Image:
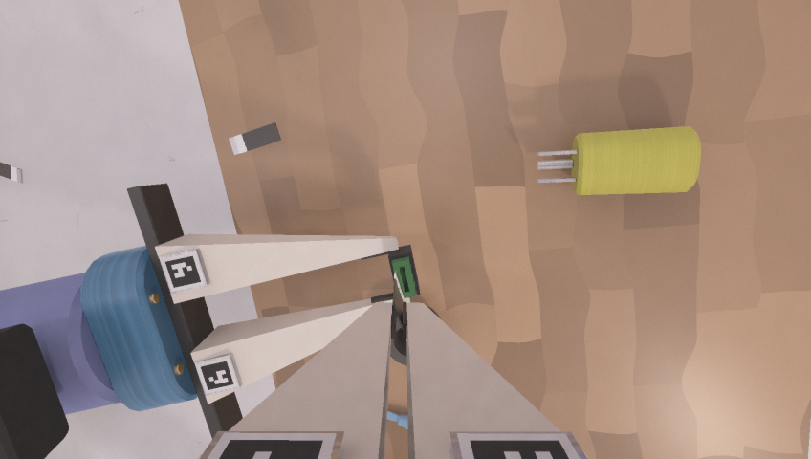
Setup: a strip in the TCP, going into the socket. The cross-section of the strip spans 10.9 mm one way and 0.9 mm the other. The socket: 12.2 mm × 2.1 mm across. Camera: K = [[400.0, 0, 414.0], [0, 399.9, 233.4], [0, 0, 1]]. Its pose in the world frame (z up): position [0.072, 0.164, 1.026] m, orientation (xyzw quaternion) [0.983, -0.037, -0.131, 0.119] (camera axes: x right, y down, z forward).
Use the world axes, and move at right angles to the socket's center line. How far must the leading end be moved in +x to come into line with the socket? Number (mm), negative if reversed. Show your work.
Move right ≈ 2.3 mm, along [0.95, -0.11, -0.28]
Move away from the camera ≈ 3.5 mm, along [-0.10, -0.99, 0.07]
x: 2.3 × 0.95 + 3.5 × -0.1 = 1.8 mm
=> 1.8

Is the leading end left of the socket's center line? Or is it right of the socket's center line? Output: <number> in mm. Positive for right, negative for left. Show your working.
Leading end at x=399, y=283, socket at x=404, y=279
Gap along the axis ≈ 16.4 mm
Pushed straight in, it lands at x=399, y=272
Its miss has a component of 5.0 px left
Scale that way ≈ 2.18 px/mm
Offset = 5.0 / 2.18 = 2.3 mm
=> -2.3

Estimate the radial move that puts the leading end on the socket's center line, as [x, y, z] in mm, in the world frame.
[1.9, -3.8, -0.4]

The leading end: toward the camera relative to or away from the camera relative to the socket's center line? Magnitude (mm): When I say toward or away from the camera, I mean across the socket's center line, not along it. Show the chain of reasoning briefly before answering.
Leading end at x=399, y=283, socket at x=404, y=279
Gap along the axis ≈ 16.4 mm
Pushed straight in, it lands at x=399, y=272
Its miss has a component of 7.4 px toward the camera
Scale that way ≈ 2.1 px/mm
Offset = 7.4 / 2.1 = 3.5 mm
=> toward, 3.5 mm

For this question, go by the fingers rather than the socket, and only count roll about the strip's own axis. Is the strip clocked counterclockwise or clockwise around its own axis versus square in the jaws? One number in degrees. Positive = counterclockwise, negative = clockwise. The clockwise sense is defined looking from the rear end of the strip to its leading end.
18

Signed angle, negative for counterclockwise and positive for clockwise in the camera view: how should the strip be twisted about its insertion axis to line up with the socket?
5°

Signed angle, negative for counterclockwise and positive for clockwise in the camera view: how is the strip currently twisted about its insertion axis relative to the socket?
-5°

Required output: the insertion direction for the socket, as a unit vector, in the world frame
[-0.28, -0.03, -0.96]

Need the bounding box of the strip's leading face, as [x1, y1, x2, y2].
[394, 270, 403, 295]

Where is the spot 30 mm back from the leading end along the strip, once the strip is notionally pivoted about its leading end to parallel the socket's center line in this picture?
x=398, y=310
